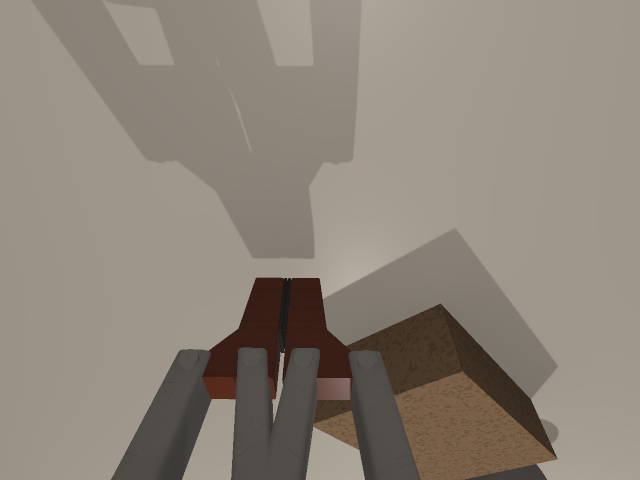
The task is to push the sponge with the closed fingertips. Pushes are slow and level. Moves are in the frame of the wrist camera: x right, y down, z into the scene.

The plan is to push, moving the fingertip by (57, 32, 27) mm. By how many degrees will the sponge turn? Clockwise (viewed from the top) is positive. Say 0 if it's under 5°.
19
